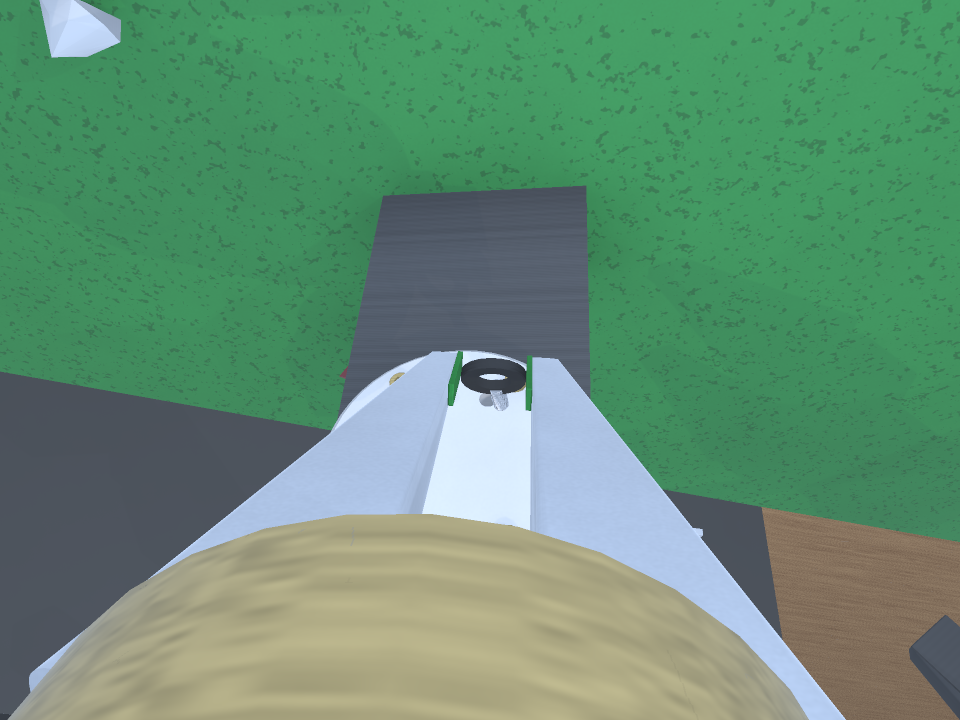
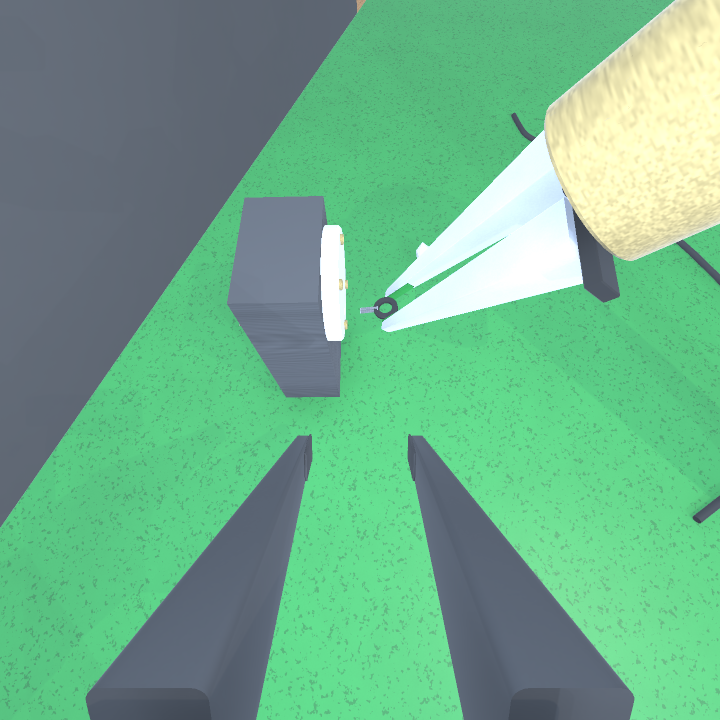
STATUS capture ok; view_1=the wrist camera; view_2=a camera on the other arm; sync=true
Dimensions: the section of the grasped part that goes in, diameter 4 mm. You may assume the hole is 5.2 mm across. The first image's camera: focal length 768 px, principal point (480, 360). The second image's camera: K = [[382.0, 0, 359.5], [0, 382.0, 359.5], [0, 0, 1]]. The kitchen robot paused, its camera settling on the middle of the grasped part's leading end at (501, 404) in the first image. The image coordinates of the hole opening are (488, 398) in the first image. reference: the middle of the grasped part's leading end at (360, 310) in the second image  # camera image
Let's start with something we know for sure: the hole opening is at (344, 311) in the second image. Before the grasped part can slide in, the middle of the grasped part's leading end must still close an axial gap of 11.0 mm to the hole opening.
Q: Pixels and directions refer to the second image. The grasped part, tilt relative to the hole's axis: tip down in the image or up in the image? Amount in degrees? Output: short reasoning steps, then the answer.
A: Tip at (360, 310)
20 mm back along its center line: (391, 307)
If it were straight, that would be at (391, 310)
The difference has a component of 2.8 px up in the image
At about 1.59 px/mm, that's 2.8 / 1.59 = 1.8 mm
Its rear end leans asin(1.8 / 20) = 5° that way, so its tip points down in the image
Answer: down, 5 degrees
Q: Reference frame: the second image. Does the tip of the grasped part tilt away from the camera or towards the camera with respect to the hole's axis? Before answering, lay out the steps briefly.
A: If it were straight, the grasped part would be seen about 89° from end-on
It's seen about 81° from end-on
Its rear end leans 89 - 81 = 8° towards the camera, so its tip points away from the camera
Answer: away
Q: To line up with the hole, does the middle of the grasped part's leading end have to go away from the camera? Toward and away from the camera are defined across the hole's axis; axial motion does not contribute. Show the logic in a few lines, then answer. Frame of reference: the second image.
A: The second image: tip at (360, 310), hole at (344, 311)
The first image: tip at (501, 404), hole at (488, 398)
Let g be the gap along the axis, d the offset away from the second image's camera, and s the offset downward in the second image
s ≈ -0.3 mm
In the second image it looks 10.3 mm out along the axis: 1.0 g + 0.06 d = 10.3
In the first image it looks -2.1 mm out along the axis: 0.56 g + 0.79 d + 0.26 s = -2.1
Solving: g = 10.9 mm, d = -10.3 mm
Answer: yes
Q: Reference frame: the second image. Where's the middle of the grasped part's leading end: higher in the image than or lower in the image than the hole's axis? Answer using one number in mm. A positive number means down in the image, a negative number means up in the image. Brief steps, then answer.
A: Tip at (360, 310), hole at (344, 311)
Gap along the axis ≈ 11.0 mm
Pushed straight in, it lands at (343, 311)
Its miss has a component of 0.4 px up in the image
Scale that way ≈ 1.54 px/mm
Offset = 0.4 / 1.54 = 0.3 mm
Answer: -0.3
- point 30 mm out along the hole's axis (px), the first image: (474, 331)
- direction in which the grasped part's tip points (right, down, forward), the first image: [0.14, 0.45, 0.88]
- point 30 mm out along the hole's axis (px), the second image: (389, 310)
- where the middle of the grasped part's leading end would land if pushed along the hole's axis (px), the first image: (505, 426)
